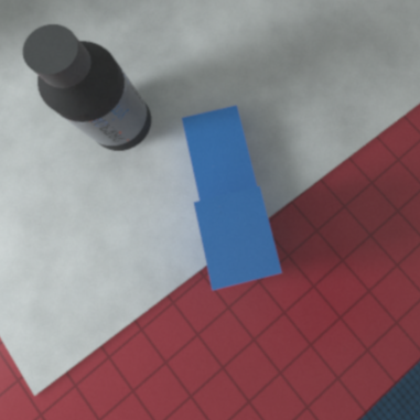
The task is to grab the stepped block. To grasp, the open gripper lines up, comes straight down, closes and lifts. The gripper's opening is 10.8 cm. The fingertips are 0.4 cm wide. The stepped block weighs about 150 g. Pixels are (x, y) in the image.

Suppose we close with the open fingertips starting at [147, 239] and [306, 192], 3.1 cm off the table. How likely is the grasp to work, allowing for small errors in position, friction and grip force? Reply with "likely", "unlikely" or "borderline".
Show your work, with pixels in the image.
Way in: clear.
The fingers overlap it by 2.2 cm from their tips.
Width at the pads: 4.1 cm
Once gripped, the pads press on it head-on.
Weight: about 150 g
Center of mass: [233, 213], 0.2 cm horizontally from the middle of where it's gripped
The pads can hold that.
Answer: likely
